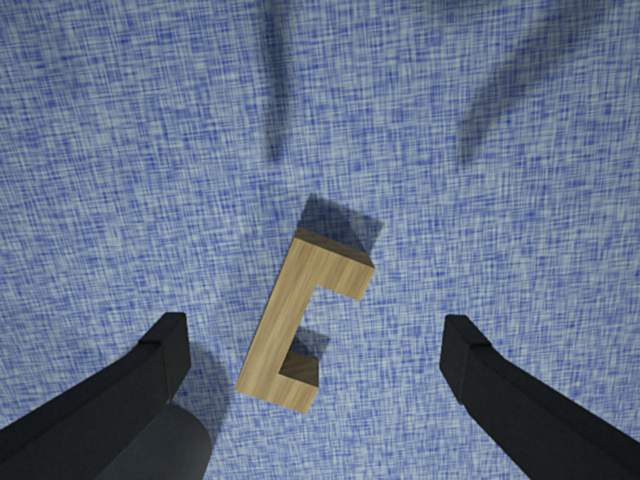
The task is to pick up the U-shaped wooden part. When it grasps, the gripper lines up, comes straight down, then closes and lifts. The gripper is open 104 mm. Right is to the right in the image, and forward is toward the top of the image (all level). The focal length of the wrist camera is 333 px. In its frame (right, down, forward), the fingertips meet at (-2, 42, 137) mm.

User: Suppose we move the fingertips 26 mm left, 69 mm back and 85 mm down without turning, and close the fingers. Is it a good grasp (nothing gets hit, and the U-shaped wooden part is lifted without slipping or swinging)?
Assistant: Yes.

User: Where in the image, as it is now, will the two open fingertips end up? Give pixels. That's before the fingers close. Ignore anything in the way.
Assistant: (207, 361) and (353, 362)
